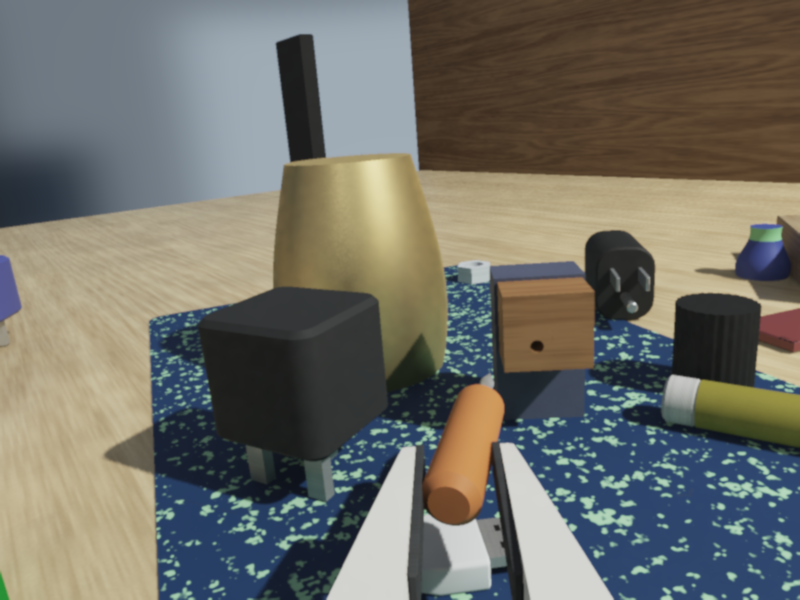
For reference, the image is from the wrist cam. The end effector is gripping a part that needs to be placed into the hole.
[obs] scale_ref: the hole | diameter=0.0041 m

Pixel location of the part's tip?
[489, 374]
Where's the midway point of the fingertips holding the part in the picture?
[458, 456]
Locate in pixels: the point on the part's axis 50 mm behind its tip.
[458, 474]
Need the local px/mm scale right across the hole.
3.4
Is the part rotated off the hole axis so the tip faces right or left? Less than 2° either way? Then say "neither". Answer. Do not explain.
Right
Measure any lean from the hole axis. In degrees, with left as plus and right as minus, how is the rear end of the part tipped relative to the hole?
+11.7°
